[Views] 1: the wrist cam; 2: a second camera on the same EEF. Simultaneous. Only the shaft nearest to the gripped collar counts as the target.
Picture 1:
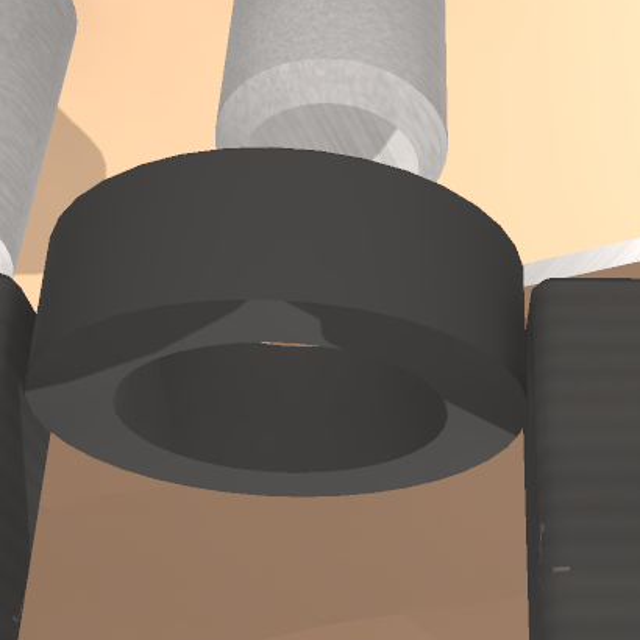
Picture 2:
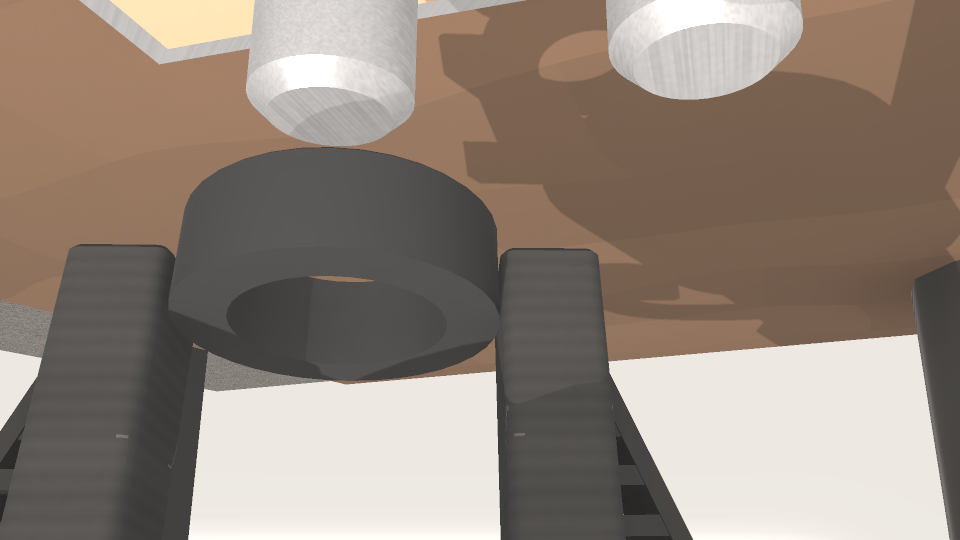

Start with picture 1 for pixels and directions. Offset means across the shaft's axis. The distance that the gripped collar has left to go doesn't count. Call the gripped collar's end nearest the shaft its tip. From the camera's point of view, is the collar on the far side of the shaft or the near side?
The near side
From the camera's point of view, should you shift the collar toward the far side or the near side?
The far side
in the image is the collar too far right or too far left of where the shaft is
too far left
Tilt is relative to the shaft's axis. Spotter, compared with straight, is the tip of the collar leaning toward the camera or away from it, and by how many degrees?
Toward the camera, 10°
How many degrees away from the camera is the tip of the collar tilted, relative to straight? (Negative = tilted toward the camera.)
-10°
